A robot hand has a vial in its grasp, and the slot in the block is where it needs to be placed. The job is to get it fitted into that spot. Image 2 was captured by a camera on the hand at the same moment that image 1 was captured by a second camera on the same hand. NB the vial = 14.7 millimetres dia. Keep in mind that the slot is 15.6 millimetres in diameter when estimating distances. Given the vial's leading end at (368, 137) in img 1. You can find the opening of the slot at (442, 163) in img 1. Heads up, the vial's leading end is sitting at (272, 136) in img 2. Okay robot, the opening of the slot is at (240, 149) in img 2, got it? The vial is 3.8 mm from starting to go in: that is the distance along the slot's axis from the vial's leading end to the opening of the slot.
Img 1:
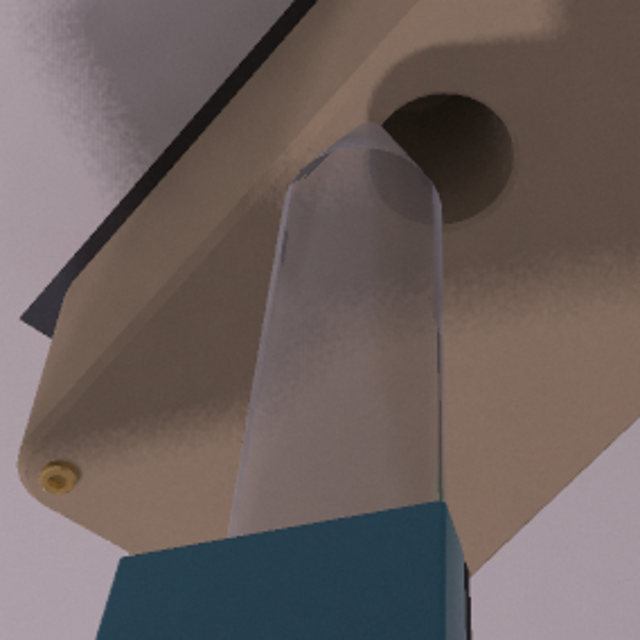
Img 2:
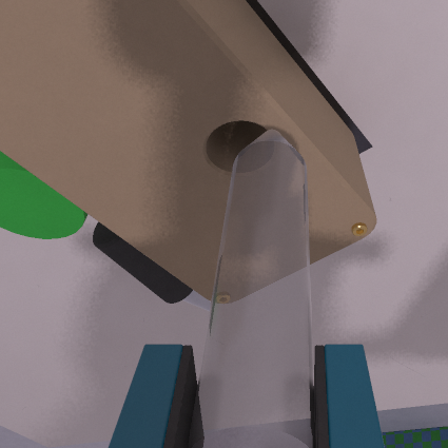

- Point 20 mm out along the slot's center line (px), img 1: (468, 260)
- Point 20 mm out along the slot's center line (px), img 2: (242, 215)
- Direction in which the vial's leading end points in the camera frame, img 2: [0.00, -0.50, 0.87]
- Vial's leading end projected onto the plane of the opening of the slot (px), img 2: (270, 125)
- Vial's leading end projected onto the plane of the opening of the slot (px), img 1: (366, 121)
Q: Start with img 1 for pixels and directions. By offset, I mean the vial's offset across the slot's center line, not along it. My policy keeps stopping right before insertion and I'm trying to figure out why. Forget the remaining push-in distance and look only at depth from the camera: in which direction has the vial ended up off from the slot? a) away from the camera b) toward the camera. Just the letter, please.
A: b
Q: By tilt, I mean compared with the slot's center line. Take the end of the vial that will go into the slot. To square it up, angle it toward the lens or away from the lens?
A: Away from the lens
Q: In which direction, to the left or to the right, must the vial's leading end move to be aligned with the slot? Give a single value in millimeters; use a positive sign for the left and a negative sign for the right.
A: -6.9
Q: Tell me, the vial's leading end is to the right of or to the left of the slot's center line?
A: Left
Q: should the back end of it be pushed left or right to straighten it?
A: right
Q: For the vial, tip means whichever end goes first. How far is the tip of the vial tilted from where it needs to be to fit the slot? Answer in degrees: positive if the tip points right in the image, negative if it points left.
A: +7°
